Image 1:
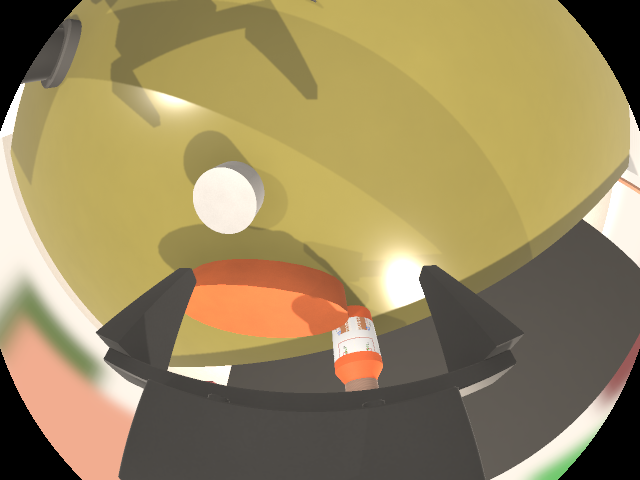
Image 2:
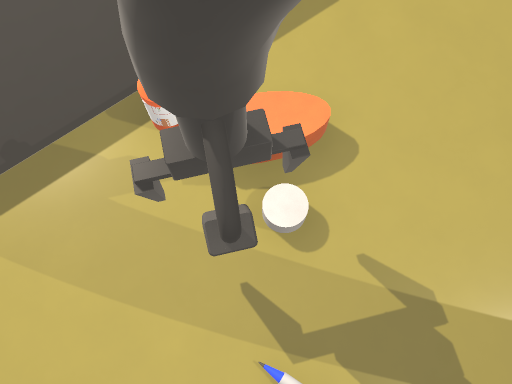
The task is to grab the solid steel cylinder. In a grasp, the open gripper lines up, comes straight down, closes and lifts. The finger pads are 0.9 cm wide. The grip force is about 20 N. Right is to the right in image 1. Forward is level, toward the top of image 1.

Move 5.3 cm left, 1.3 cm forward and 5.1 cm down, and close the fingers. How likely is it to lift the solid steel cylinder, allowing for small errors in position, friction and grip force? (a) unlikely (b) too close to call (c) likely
b
